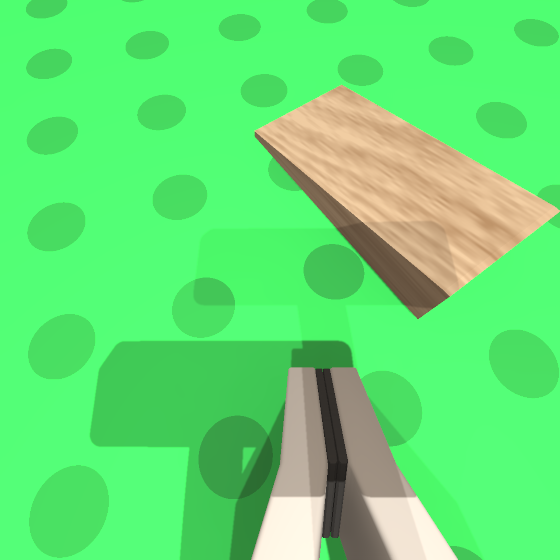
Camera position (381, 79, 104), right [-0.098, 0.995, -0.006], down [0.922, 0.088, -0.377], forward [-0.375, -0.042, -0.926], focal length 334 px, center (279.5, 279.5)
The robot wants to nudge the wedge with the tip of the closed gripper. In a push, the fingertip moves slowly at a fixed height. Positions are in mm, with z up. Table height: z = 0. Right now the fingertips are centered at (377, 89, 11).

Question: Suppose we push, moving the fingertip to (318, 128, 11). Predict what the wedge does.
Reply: It slides, and turns counterclockwise by about 30° (seen from above).
